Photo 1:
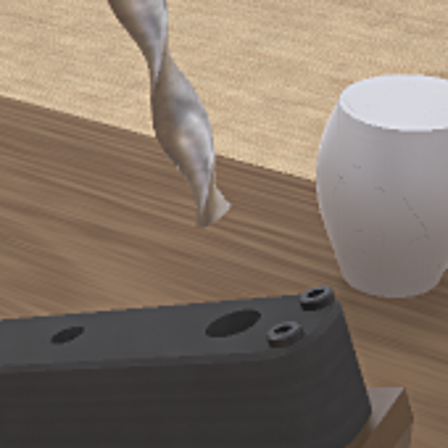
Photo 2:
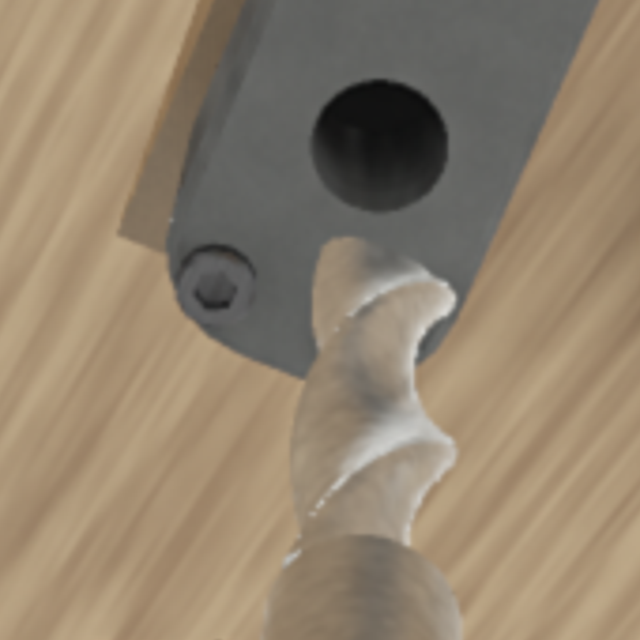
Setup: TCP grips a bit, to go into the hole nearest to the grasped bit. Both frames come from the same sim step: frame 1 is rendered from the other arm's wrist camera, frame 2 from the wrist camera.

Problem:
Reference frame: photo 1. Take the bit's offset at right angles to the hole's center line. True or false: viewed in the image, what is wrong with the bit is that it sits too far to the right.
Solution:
True
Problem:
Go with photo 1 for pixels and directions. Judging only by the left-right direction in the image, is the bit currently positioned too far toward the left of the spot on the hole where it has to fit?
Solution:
No
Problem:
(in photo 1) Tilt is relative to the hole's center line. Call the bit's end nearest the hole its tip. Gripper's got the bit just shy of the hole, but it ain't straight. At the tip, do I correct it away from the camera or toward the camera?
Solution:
Toward
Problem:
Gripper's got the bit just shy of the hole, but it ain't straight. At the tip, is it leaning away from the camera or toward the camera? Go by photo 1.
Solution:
Away
